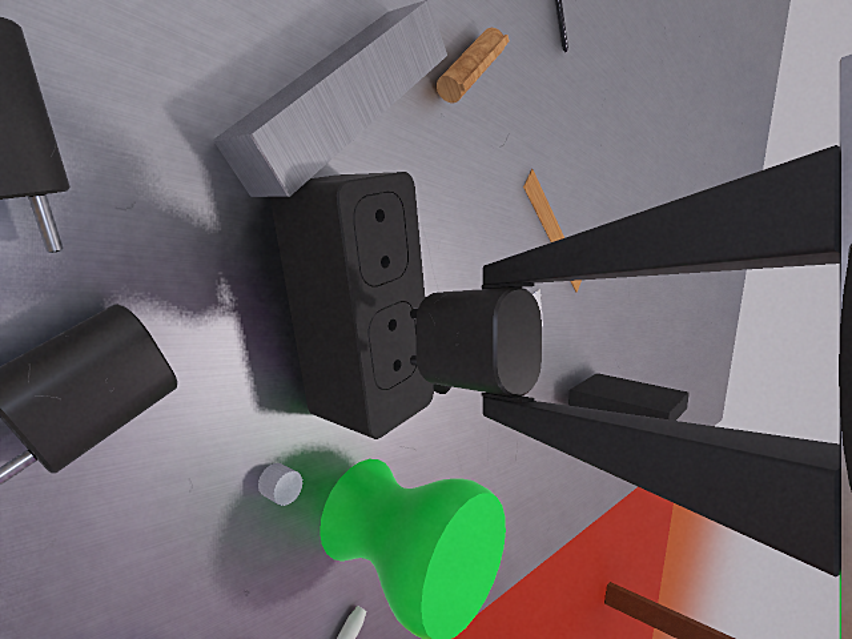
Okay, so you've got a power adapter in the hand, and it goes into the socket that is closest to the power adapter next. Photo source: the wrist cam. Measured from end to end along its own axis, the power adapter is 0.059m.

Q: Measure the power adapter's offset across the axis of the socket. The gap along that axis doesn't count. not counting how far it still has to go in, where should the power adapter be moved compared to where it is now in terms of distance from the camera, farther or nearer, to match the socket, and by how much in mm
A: farther, 7.0 mm

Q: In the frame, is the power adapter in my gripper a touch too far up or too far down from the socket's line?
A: up

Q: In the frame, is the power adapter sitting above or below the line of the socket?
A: Above

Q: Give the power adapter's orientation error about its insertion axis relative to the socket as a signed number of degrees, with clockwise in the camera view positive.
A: 17°

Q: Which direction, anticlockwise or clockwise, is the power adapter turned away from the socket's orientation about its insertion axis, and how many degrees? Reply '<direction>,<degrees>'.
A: clockwise,17

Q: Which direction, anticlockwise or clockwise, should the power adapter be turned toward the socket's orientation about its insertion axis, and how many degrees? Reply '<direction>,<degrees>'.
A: anticlockwise,17

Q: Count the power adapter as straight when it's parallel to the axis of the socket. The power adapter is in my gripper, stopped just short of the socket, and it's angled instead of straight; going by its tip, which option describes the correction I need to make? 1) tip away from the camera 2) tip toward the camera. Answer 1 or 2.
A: 2

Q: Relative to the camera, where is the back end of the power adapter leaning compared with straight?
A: Toward the camera

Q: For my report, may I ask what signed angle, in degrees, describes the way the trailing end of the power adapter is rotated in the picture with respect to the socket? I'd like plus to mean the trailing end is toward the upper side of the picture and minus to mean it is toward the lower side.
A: +5°
